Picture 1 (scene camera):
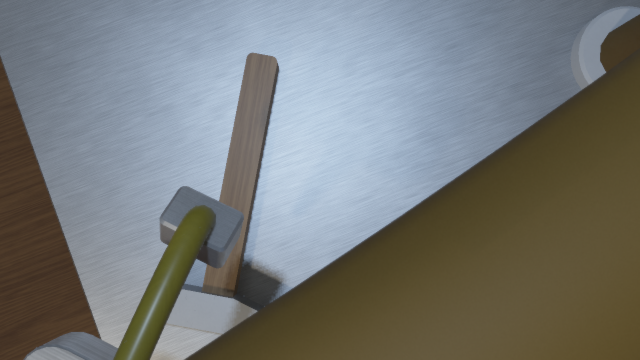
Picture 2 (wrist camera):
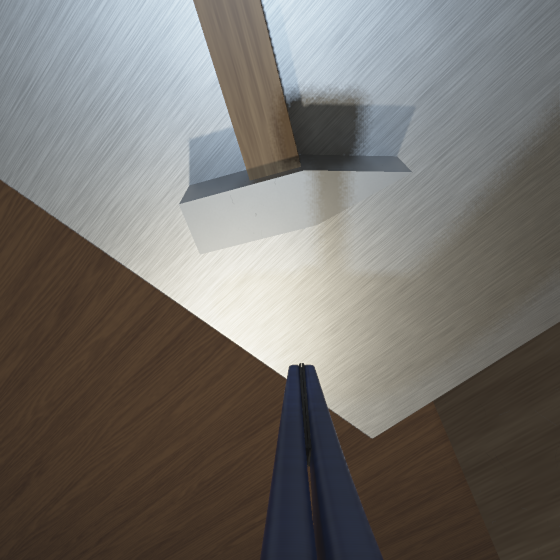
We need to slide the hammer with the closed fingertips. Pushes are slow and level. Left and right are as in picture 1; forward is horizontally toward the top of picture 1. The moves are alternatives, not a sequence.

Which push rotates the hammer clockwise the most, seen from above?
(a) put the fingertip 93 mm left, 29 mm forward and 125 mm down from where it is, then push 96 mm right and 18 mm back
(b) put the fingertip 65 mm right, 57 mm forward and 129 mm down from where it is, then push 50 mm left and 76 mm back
(b)

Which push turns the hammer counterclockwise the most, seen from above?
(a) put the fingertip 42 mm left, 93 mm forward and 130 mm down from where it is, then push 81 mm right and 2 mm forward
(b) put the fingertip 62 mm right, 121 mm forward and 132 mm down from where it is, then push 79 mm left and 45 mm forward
(b)

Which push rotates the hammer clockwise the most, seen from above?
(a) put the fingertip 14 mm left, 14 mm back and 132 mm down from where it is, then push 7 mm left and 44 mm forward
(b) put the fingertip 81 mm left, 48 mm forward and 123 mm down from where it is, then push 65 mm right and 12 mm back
(a)

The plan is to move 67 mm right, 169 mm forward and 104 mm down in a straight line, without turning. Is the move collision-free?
Yes.

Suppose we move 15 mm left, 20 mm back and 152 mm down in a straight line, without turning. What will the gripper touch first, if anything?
The table

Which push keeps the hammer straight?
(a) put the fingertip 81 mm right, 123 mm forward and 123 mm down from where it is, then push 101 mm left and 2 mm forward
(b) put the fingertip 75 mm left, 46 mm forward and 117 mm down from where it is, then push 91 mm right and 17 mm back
(b)

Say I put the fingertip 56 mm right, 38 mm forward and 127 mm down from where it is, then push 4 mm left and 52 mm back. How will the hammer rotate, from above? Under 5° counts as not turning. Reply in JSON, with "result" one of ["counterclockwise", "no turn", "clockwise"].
{"result": "clockwise"}

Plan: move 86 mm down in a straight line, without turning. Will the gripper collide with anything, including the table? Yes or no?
No

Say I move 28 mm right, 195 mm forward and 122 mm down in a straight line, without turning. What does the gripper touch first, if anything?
The hammer

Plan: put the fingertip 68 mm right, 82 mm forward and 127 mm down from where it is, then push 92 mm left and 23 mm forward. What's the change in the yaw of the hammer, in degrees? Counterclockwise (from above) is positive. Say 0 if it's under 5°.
40
